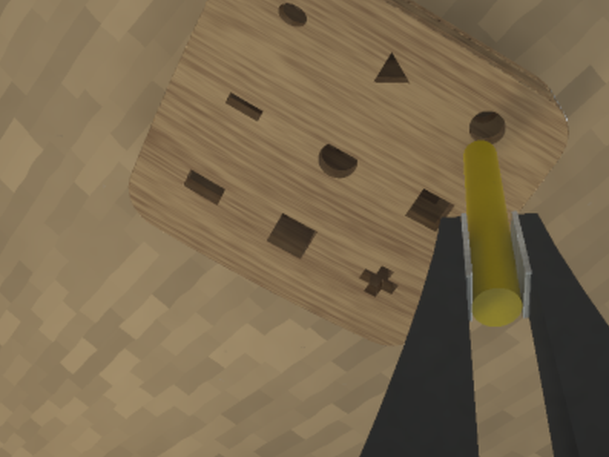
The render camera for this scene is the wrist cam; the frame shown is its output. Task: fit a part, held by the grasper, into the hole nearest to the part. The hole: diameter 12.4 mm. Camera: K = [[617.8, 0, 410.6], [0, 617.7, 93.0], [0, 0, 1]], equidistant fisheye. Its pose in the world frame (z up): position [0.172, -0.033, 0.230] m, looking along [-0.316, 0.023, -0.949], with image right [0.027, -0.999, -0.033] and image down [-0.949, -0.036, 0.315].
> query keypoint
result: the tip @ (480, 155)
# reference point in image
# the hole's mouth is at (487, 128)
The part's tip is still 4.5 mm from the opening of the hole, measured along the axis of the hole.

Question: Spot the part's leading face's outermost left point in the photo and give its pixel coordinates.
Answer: (463, 158)
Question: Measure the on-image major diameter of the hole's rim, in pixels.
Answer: 37 px
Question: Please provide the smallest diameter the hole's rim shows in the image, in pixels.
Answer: 34 px
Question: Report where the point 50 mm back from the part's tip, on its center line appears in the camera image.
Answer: (489, 237)
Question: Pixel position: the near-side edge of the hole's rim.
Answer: (484, 111)
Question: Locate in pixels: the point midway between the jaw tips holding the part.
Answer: (488, 233)
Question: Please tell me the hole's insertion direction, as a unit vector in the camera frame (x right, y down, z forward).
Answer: [0.03, -0.31, 0.95]
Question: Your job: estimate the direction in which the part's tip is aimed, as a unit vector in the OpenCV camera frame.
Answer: [0.05, -0.33, 0.94]
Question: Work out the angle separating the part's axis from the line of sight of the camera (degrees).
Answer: 25°
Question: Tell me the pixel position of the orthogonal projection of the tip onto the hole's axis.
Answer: (488, 133)
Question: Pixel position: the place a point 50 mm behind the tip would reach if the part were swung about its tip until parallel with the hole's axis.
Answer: (493, 234)
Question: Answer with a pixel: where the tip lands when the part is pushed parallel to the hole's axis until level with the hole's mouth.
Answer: (479, 150)
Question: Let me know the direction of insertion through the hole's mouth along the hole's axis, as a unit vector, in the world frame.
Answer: [0.00, 0.00, -1.00]
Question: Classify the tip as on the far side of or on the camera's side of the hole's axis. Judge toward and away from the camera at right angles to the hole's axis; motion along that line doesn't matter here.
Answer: Far side
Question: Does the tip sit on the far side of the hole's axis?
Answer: Yes
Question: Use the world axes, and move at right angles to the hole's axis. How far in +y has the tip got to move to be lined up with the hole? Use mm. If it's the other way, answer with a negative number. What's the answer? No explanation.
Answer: -2.2
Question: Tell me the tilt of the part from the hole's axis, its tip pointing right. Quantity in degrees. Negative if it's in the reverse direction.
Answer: 1
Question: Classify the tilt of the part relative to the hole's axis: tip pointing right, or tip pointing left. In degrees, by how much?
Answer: Right, 1°
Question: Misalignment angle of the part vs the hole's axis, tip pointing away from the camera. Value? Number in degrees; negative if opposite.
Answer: -1
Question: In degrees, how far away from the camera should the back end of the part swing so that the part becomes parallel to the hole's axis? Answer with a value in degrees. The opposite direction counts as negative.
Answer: -1
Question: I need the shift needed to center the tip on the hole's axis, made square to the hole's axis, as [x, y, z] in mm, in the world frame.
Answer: [8.1, -2.2, 0.0]
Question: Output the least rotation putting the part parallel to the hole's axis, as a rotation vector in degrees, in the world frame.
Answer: [1, 1, 0]
